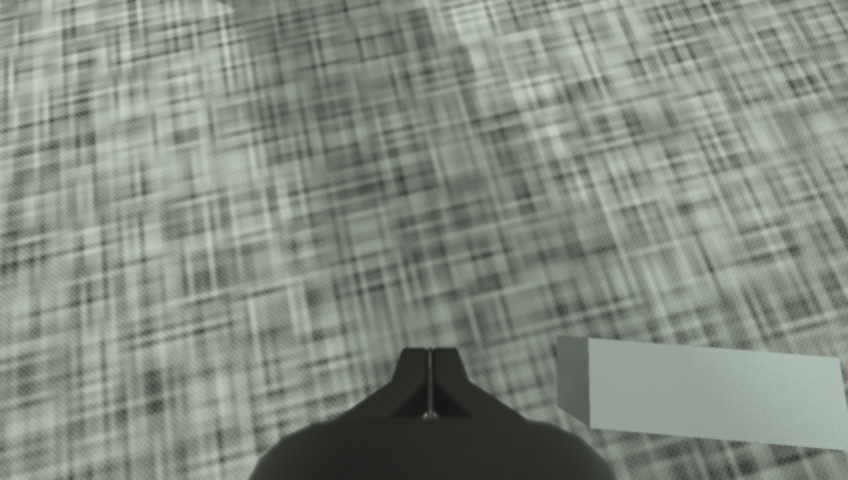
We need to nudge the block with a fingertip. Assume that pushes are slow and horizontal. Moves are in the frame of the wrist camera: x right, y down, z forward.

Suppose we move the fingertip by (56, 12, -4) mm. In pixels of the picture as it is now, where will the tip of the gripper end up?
(609, 405)

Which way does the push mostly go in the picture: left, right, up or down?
right

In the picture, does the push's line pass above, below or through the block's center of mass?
Below it

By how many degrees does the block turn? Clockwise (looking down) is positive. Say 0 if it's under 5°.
-19

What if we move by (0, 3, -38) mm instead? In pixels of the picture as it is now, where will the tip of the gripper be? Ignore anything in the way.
(432, 437)

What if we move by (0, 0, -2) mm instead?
(430, 365)
